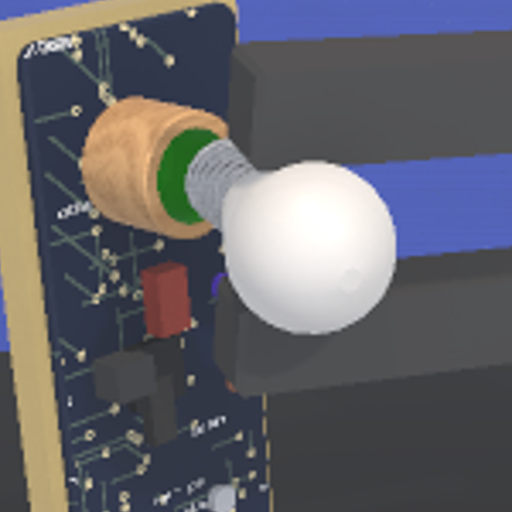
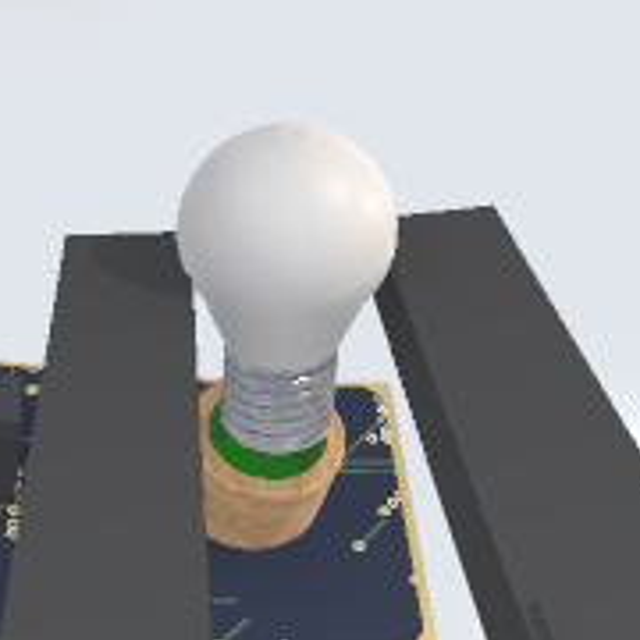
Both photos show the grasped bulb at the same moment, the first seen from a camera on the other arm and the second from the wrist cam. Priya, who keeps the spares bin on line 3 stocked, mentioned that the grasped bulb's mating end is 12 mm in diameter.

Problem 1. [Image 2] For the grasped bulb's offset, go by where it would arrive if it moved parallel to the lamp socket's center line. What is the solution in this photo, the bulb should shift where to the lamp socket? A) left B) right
A
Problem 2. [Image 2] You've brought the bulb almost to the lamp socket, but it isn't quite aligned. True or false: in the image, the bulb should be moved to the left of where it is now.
True
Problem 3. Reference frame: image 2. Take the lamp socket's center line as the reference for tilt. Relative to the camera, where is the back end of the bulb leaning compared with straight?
Away from the camera
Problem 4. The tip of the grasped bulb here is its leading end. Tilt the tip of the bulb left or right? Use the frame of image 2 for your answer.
Left
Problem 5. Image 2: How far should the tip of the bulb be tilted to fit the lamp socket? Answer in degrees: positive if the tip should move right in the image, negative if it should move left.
-12.7°
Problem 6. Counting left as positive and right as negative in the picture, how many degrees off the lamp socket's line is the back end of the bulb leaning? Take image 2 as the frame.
12.7°
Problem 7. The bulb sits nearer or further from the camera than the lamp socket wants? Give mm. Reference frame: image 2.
Nearer, 1.4 mm.
